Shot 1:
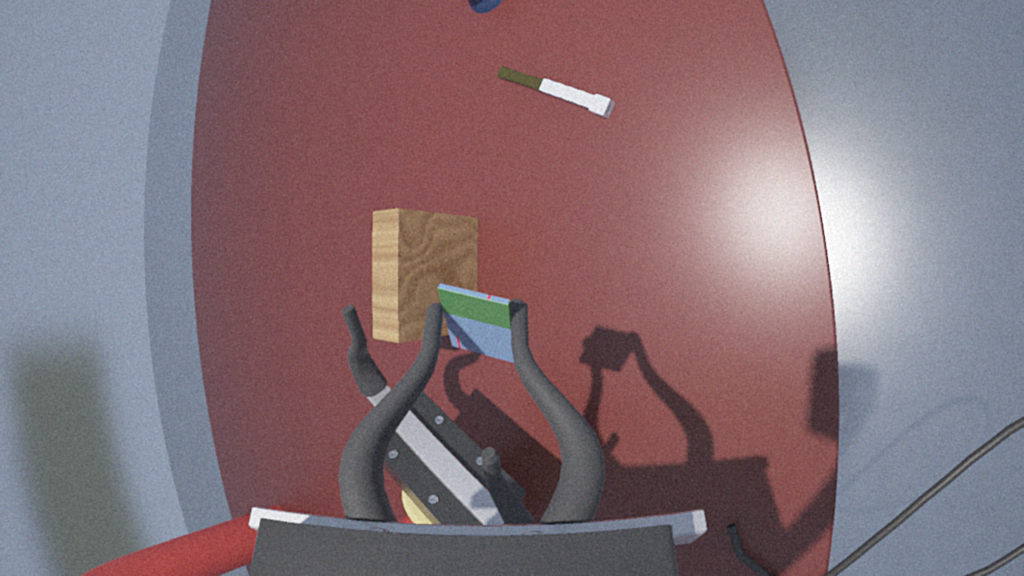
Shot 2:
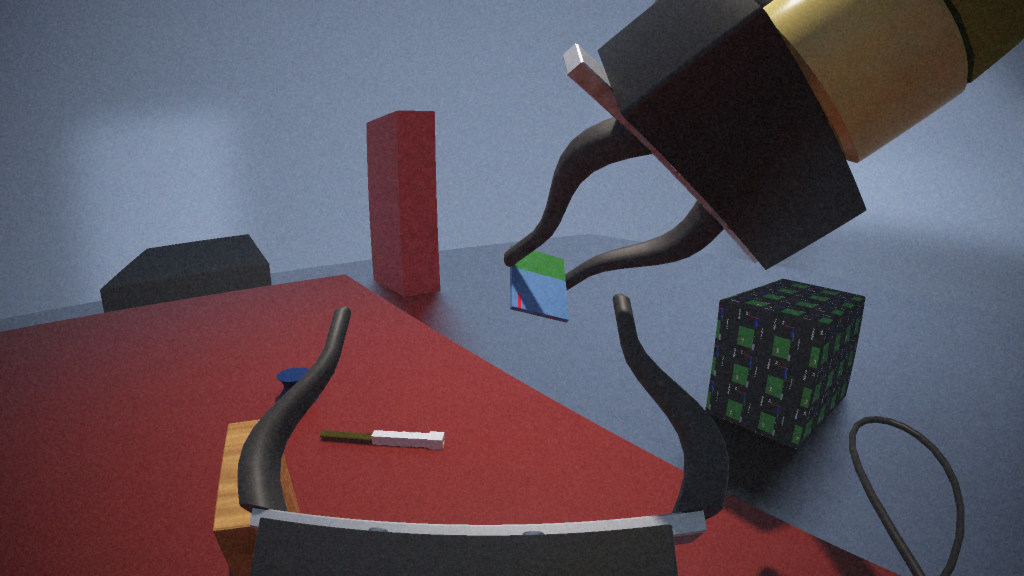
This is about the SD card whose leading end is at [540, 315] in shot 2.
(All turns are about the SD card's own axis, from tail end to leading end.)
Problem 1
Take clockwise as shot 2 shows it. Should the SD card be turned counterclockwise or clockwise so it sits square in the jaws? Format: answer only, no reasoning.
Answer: Clockwise
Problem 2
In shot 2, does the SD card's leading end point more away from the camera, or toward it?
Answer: Toward
